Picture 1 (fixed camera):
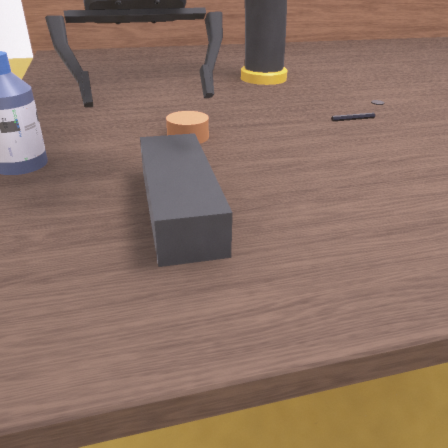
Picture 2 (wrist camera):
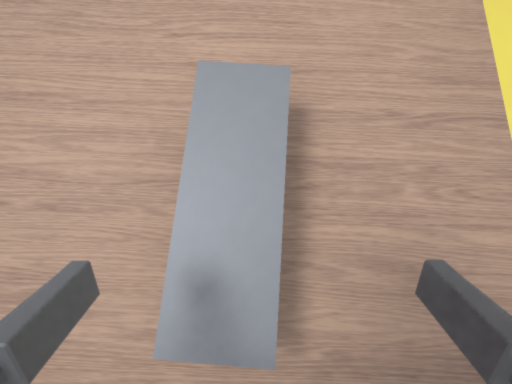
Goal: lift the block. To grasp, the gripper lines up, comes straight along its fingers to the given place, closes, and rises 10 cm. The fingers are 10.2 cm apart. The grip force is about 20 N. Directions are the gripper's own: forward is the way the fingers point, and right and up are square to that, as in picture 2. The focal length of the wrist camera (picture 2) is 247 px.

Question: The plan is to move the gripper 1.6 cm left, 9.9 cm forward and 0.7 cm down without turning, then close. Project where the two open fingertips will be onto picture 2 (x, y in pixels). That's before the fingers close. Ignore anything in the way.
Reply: (160, 188) and (306, 187)

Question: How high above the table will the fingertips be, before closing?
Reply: 1.1 cm

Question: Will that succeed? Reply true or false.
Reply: true

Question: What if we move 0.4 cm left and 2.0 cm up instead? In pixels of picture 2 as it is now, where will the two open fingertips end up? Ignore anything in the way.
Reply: (64, 220) and (420, 219)

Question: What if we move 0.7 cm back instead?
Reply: (82, 293) and (432, 292)

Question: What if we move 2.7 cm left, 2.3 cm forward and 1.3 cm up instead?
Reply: (53, 208) and (320, 207)

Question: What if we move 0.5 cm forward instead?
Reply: (105, 266) and (408, 265)

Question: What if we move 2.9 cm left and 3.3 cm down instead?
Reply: (40, 350) and (318, 350)

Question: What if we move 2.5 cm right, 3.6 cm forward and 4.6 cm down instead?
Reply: (206, 300) and (402, 299)

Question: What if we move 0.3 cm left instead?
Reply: (85, 277) and (407, 276)
